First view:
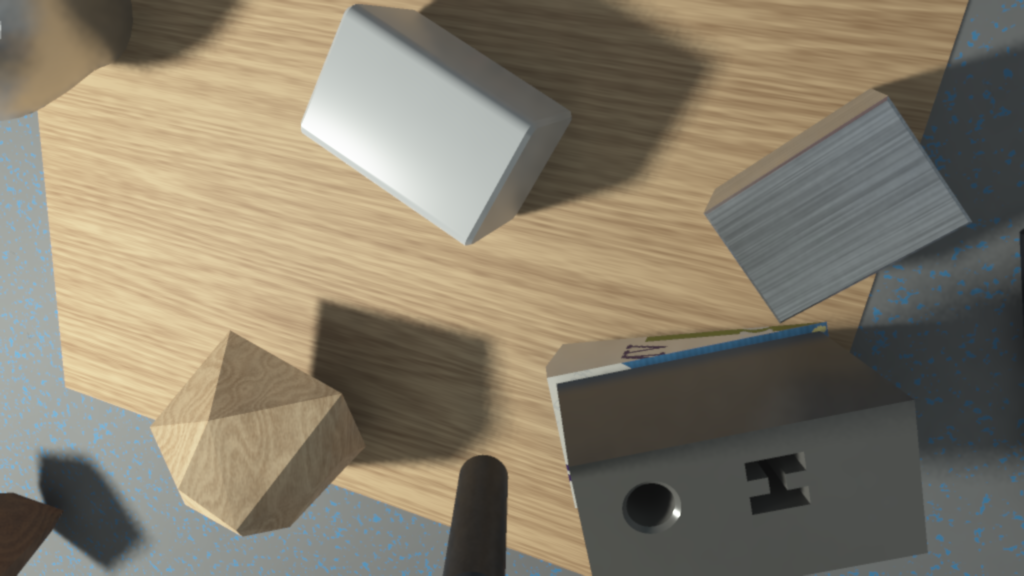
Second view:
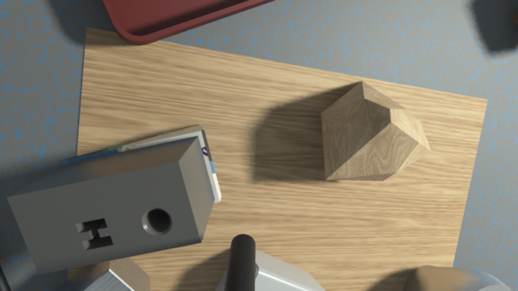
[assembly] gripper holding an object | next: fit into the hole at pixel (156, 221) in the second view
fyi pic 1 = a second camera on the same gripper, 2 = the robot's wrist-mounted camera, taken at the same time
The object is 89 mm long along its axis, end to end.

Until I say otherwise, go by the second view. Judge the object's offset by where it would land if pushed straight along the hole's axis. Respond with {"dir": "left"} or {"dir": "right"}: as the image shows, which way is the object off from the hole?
{"dir": "right"}

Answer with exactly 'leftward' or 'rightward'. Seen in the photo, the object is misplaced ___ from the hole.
rightward

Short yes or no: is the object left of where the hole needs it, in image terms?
No
